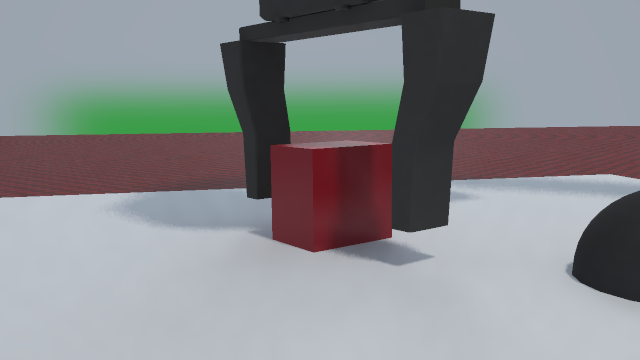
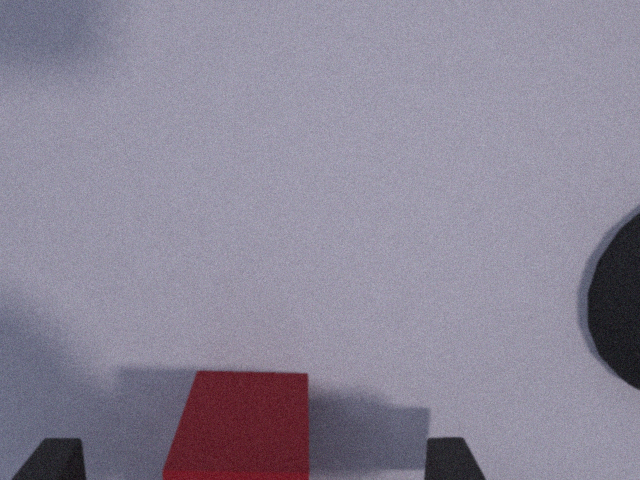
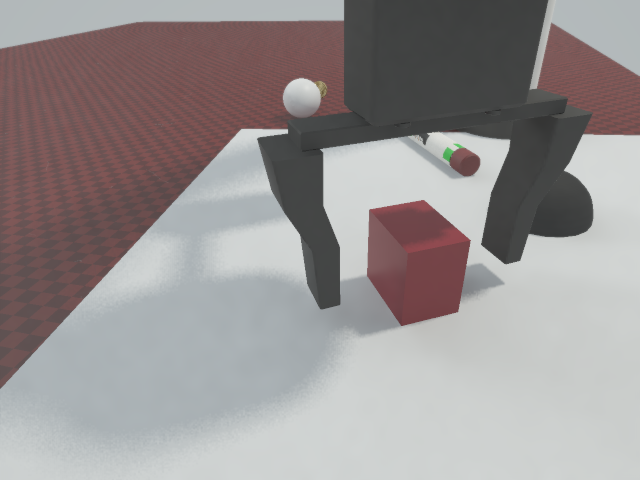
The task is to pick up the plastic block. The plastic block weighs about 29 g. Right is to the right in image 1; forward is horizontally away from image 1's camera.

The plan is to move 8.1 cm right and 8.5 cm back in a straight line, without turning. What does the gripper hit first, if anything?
The plastic block
